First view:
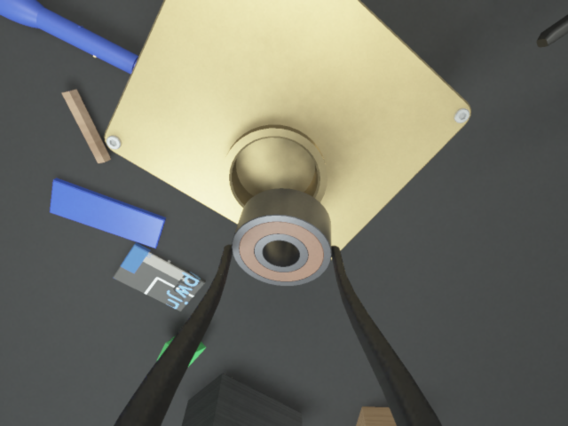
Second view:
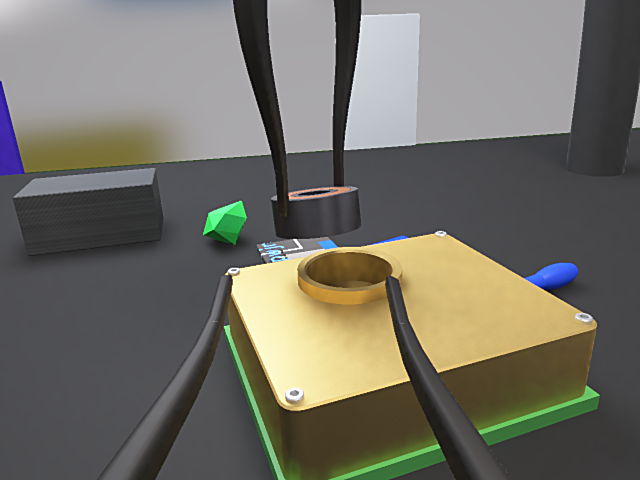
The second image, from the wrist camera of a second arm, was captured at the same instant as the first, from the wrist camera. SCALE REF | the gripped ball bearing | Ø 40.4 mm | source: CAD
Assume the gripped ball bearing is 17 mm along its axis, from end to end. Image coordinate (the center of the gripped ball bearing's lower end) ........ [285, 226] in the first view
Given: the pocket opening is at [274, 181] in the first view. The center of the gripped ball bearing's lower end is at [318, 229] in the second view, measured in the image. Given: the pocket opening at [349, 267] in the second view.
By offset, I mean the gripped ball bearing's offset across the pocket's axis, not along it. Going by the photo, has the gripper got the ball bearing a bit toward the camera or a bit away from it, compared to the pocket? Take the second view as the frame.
A bit away from the camera, 3 mm.

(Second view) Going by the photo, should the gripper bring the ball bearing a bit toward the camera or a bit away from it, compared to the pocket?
A bit toward the camera, 3 mm.

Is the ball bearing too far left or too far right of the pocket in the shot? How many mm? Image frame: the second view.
Left, 14 mm

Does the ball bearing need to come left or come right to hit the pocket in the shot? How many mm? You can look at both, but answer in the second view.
Right, 14 mm

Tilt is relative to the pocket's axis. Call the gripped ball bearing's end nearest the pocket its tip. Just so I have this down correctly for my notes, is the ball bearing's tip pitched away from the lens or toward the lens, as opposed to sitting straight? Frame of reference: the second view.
Toward

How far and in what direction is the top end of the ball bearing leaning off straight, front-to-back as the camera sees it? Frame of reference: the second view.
10° away from the camera

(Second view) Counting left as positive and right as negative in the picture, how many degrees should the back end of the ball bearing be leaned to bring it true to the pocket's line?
-5°

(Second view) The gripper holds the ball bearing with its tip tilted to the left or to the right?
The tip is tilted to the right.

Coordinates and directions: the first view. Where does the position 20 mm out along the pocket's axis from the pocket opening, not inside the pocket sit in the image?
[273, 200]

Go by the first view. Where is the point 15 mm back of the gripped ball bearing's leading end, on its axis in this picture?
[281, 250]

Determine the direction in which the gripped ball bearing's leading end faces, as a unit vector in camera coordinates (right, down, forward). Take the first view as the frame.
[0.10, -0.63, 0.77]

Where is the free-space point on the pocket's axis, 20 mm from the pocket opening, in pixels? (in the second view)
[348, 227]

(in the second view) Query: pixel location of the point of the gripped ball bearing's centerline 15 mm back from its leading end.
[314, 197]

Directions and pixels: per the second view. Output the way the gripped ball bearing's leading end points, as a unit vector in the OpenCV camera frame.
[0.11, 0.98, 0.19]

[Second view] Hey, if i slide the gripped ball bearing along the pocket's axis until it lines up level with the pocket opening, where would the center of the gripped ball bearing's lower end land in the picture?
[319, 265]

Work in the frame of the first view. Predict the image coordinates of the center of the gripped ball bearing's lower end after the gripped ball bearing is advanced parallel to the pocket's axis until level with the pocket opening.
[285, 206]
